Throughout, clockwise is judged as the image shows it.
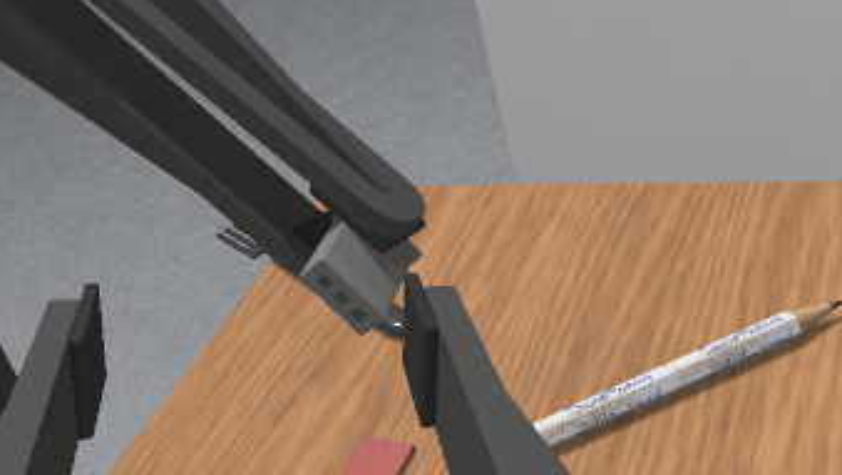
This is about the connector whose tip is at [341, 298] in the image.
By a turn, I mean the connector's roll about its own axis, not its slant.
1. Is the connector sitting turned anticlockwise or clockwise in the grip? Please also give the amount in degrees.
Clockwise, 16 degrees

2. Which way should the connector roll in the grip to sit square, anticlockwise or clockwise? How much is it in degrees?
Anticlockwise, 16 degrees
